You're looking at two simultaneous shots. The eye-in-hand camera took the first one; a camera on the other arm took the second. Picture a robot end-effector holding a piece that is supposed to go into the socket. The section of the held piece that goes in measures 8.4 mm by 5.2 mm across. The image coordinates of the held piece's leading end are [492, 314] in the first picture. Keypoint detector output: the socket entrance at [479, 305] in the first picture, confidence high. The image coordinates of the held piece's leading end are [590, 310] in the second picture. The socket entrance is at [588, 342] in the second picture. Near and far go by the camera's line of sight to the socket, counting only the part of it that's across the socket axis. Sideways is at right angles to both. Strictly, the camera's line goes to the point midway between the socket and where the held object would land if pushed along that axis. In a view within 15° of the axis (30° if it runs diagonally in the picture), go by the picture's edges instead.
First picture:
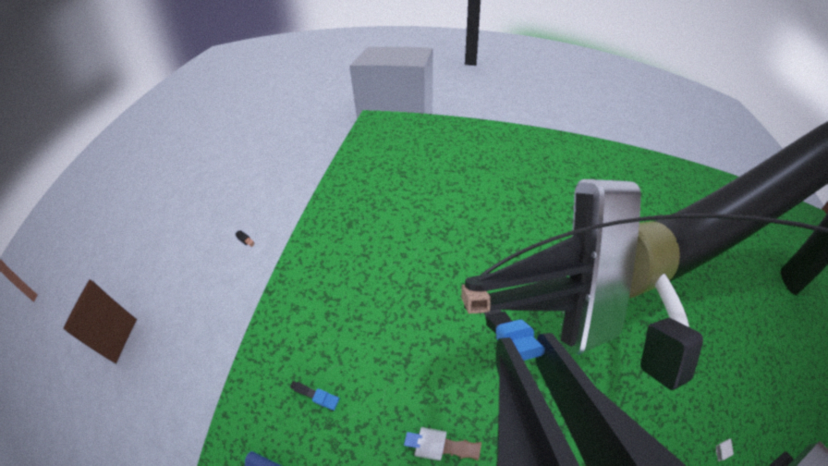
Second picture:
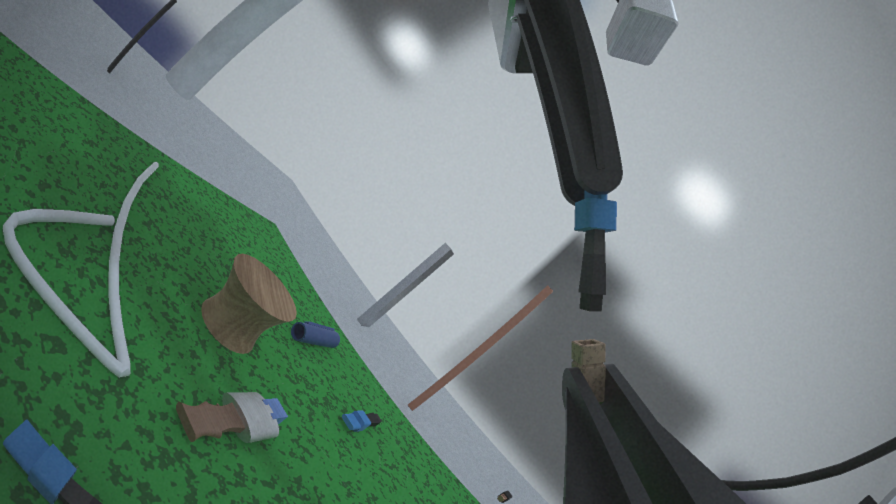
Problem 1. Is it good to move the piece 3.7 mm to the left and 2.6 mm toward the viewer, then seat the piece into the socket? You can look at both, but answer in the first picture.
No. Swing the piece's rear end 6° to the left and 4° away from the viewer, pivoting on its tip. Turn it 7° clockwise, as seen from its rear end. Then make that move, and guide it straight in.
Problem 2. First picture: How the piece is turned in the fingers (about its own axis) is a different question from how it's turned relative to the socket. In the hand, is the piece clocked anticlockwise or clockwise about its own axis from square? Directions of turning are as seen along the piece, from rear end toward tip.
Anticlockwise
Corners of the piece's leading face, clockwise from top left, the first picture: [484, 312], [498, 309], [499, 317], [485, 320]
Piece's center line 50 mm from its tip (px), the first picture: [528, 353]
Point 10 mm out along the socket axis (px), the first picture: [483, 312]
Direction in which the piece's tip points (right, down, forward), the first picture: [-0.08, -0.08, 0.99]
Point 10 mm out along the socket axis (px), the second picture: [587, 316]
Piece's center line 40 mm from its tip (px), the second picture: [595, 201]
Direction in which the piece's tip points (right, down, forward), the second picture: [-0.07, 1.00, -0.04]
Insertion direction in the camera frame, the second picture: [0.04, 0.99, -0.10]
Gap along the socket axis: 12.5 mm
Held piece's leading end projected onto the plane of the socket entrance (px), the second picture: [590, 343]
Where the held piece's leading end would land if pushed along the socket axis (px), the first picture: [486, 305]
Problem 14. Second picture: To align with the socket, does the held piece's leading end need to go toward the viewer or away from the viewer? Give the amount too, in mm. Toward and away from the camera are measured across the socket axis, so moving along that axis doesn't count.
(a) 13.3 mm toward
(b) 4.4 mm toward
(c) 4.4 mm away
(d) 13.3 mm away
c
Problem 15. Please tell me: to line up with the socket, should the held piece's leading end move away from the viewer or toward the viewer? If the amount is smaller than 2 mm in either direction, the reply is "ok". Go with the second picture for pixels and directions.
Away
